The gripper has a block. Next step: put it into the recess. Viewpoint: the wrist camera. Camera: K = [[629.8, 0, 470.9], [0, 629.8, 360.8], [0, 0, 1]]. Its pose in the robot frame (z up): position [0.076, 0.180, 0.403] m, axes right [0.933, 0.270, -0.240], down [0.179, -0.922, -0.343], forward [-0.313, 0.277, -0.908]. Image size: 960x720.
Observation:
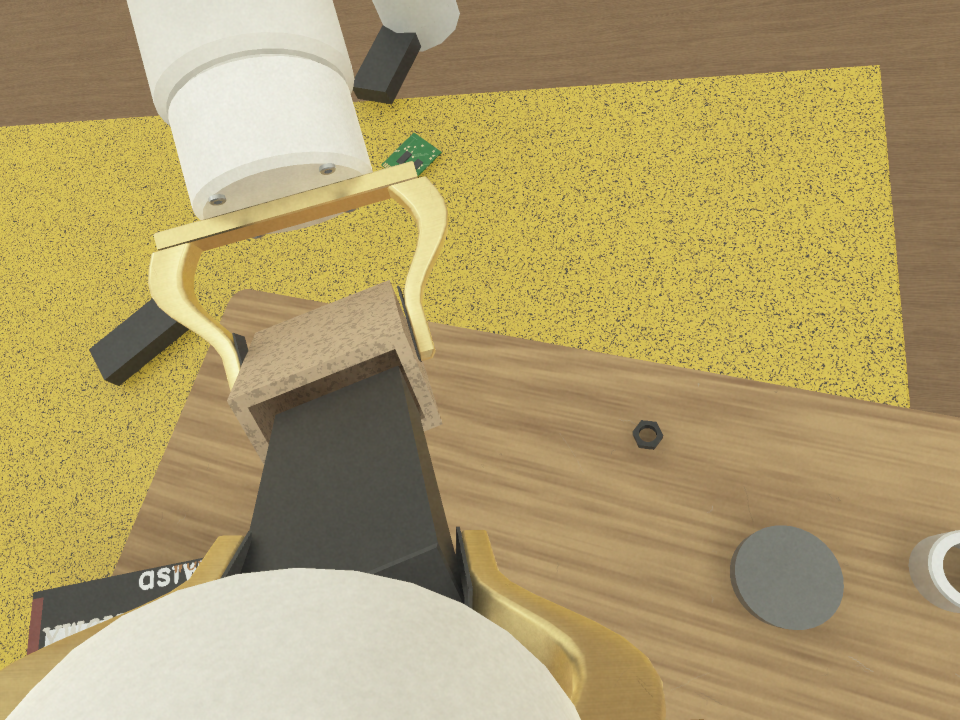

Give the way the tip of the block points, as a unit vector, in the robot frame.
[-0.52, 0.53, -0.67]
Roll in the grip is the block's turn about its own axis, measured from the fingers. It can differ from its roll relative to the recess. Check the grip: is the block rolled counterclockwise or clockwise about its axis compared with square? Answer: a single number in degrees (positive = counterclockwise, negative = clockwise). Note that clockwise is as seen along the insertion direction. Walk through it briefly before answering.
Across its tip, its midline runs from [289, 436] to [407, 389]
Square in the fingers, that would run from [283, 415] to [411, 410]
So it's rolled about 22° counterclockwise
Answer: 22
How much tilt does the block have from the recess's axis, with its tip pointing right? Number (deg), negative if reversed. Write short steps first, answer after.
Tip at [348, 413]
50 mm back along its center line: [350, 518]
If it were straight, that would be at [350, 518]
The difference has a component of 0.9 px right
At about 4.98 px/mm, that's 0.9 / 4.98 = 0.2 mm
Its rear end leans asin(0.2 / 50) = 0° that way
Answer: 0
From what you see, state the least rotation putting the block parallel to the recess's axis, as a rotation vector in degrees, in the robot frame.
[0, 0, 0]
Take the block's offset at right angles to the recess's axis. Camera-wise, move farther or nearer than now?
Farther
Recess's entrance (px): [339, 412]
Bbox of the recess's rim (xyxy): [247, 348, 425, 474]
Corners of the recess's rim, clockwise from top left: [247, 407], [395, 348], [425, 417], [285, 474]
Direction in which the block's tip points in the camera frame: [-0.19, -0.36, 0.92]
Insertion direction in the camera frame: [-0.18, -0.36, 0.92]
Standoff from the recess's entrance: 3.8 mm
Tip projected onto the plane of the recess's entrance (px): [348, 407]
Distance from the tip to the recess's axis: 3.2 mm
